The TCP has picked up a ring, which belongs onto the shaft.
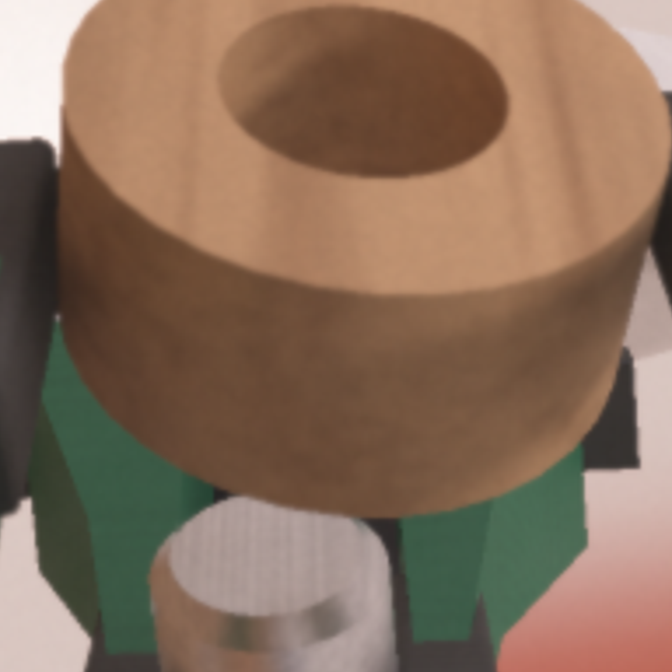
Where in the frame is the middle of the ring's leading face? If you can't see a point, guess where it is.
(334,301)
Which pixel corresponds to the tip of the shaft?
(266,550)
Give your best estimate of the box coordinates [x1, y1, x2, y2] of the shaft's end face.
[170, 492, 363, 615]
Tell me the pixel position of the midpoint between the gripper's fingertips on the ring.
(343,174)
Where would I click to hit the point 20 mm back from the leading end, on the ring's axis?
(360,102)
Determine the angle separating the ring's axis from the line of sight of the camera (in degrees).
47.6°
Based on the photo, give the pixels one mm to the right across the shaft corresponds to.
11.8
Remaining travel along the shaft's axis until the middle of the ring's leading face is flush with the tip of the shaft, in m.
0.024 m
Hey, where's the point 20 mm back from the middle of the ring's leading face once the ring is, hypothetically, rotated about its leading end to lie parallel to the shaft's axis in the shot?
(314,72)
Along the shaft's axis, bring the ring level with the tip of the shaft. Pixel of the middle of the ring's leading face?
(354,545)
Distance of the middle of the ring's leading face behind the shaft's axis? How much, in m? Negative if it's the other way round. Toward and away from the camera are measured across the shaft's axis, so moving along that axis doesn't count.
0.000
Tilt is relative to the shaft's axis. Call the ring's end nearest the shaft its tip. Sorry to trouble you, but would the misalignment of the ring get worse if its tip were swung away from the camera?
Yes
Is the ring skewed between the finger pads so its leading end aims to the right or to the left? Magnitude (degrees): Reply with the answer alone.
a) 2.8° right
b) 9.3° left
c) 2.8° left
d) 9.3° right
b
